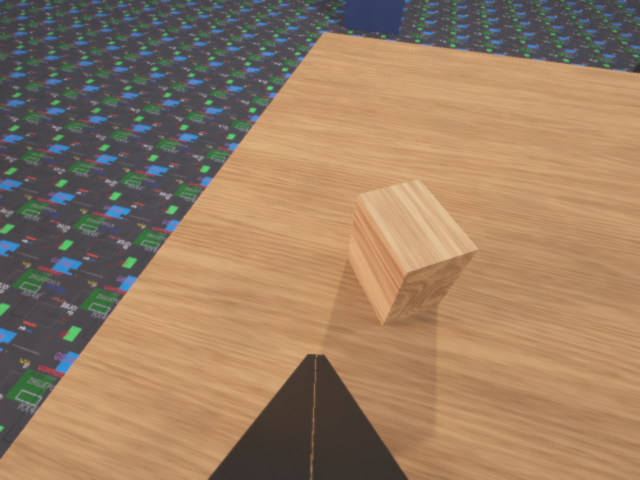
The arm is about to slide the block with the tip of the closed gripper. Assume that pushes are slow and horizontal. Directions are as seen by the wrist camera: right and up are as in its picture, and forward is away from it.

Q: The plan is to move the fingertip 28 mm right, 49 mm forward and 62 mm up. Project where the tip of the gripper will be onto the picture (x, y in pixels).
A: (362, 228)

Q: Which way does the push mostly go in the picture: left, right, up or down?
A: up

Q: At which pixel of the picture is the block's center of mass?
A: (400, 254)

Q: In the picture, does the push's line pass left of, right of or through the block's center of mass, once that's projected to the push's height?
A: Left of it

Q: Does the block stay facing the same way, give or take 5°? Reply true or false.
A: false

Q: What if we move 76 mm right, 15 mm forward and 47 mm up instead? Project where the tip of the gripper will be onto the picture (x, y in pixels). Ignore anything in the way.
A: (468, 256)
